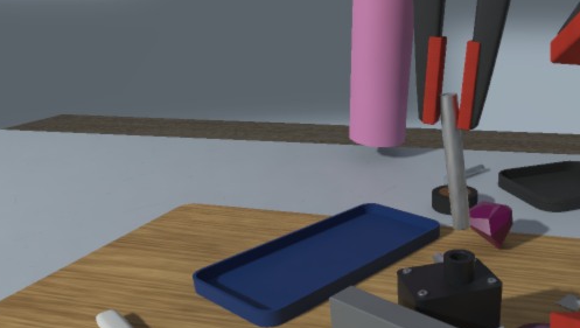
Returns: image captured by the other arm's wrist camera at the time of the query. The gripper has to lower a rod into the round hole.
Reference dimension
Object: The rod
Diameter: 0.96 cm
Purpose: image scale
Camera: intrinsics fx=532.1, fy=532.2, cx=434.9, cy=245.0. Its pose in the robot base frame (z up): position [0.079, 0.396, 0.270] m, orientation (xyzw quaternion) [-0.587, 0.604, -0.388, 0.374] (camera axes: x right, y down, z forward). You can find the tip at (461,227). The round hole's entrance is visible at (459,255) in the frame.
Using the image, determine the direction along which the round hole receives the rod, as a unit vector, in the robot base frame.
[0.00, 0.00, -1.00]
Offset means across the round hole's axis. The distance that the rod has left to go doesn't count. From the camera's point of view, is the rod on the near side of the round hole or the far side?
The far side.
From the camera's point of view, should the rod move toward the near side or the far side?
Toward the near side.
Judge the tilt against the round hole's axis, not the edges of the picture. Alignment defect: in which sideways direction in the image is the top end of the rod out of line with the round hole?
Left
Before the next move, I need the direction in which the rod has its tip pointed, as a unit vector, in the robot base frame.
[-0.04, -0.12, -0.99]
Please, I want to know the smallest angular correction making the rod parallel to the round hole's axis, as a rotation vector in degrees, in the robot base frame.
[7, -2, 0]
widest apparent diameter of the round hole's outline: 18 px
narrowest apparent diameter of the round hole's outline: 8 px
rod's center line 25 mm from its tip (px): (457,182)
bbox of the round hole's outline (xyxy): [450, 251, 468, 259]
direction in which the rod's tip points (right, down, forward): [0.12, 0.92, 0.38]
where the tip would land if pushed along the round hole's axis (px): (461,253)
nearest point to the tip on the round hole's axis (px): (459,229)
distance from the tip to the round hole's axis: 2.7 mm
